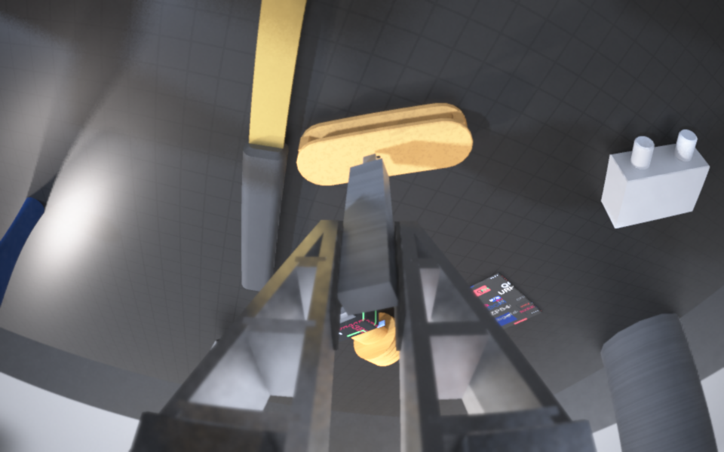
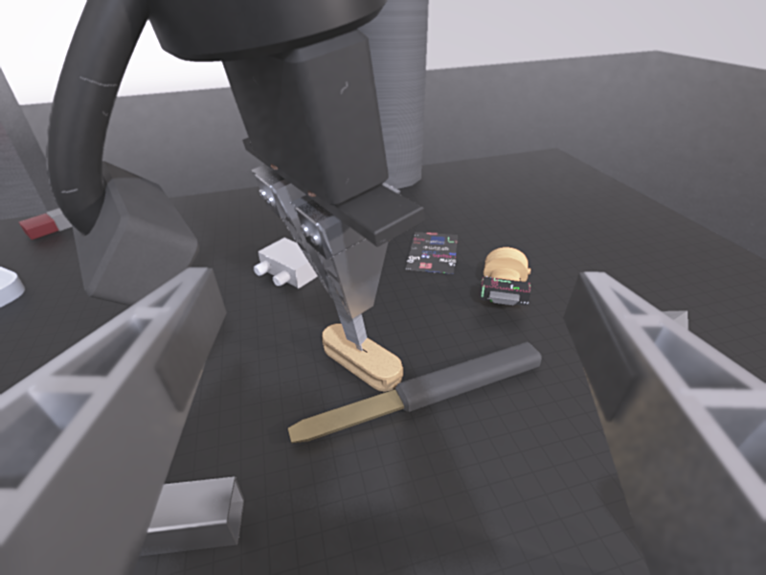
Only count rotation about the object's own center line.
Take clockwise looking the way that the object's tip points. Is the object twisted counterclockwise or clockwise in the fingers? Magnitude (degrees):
counterclockwise, 19°
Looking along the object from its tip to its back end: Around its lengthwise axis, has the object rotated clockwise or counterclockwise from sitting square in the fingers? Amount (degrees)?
clockwise, 19°
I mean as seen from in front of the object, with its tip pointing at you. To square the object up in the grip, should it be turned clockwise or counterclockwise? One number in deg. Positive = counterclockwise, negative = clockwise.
19
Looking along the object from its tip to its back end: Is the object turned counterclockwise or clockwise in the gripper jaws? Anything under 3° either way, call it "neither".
clockwise
